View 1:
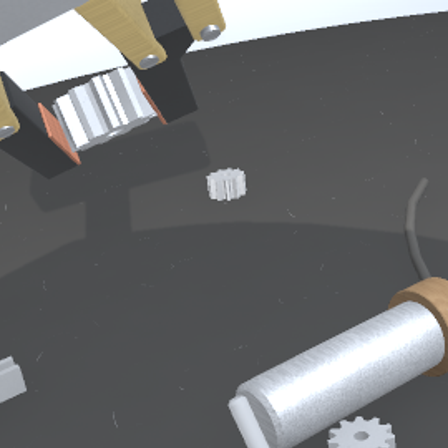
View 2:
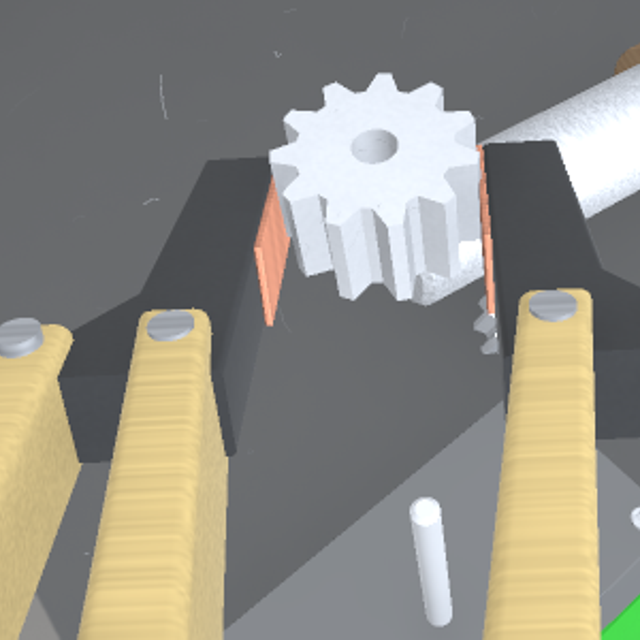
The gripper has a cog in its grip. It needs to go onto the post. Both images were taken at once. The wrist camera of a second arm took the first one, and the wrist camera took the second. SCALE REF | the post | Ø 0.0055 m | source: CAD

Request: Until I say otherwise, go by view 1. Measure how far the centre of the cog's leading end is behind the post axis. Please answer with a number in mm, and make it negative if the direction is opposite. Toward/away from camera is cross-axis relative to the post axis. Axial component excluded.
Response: 0
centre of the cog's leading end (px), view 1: (115, 132)
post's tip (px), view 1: (235, 398)
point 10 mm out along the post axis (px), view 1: (220, 366)
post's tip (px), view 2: (424, 508)
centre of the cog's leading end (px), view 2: (384, 221)
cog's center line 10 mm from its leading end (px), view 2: (377, 169)
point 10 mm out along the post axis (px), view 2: (421, 481)
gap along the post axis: 80 mm
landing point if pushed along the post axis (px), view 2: (424, 507)
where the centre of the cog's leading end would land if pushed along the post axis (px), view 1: (235, 398)
